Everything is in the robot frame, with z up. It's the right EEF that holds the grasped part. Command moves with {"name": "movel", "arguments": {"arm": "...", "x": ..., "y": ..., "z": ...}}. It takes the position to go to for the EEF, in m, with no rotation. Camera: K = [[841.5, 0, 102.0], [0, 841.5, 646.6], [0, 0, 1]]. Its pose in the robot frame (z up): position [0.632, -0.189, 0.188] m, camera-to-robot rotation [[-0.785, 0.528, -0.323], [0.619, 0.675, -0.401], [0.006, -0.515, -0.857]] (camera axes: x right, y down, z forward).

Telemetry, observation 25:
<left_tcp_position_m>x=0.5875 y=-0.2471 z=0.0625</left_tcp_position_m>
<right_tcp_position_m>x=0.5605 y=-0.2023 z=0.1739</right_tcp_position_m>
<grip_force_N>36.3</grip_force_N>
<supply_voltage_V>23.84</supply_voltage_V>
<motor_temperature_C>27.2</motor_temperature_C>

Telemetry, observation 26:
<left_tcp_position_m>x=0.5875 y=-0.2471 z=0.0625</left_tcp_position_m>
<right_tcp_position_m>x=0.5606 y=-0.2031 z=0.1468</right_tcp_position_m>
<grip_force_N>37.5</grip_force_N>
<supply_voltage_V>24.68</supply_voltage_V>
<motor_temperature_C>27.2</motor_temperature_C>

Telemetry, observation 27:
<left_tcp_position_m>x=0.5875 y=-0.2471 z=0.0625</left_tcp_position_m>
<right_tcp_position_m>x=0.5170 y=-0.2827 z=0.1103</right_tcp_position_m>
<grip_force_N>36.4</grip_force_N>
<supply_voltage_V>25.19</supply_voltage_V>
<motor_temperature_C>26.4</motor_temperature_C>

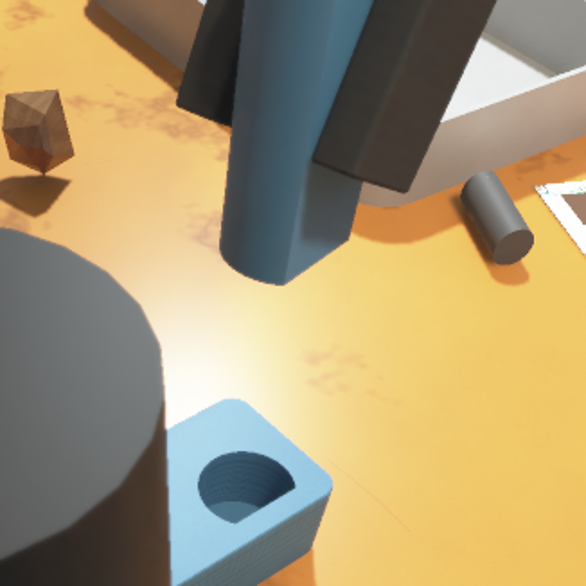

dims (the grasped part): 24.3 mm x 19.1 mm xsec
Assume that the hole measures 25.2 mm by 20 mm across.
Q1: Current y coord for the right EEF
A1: -0.2827
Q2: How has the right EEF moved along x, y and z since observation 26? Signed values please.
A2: x=-0.0436 y=-0.0796 z=-0.0365
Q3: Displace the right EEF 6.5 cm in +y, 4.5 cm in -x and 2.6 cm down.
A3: {"name": "movel", "arguments": {"arm": "right", "x": 0.4720, "y": -0.2177, "z": 0.0843}}
